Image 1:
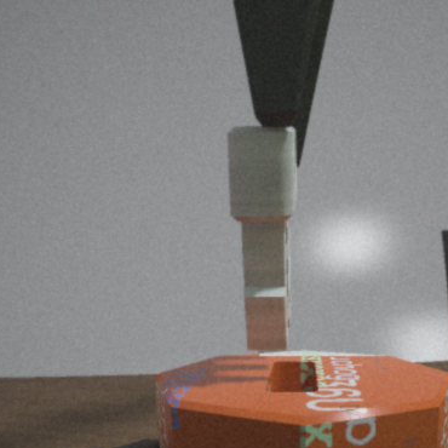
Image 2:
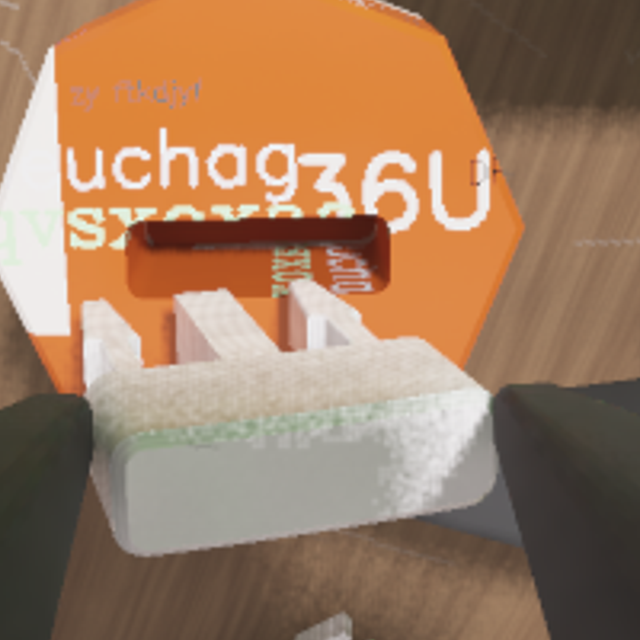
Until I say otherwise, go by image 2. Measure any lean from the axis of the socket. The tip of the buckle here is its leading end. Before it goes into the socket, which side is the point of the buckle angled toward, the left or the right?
It's angled toward the left.

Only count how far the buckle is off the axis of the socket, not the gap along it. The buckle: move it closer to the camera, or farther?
Closer

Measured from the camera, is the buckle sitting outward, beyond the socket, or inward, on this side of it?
Outward

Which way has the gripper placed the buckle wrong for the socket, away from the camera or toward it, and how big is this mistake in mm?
Away from the camera, 5 mm.

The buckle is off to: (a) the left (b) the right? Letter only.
a

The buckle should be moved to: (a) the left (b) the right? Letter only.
b
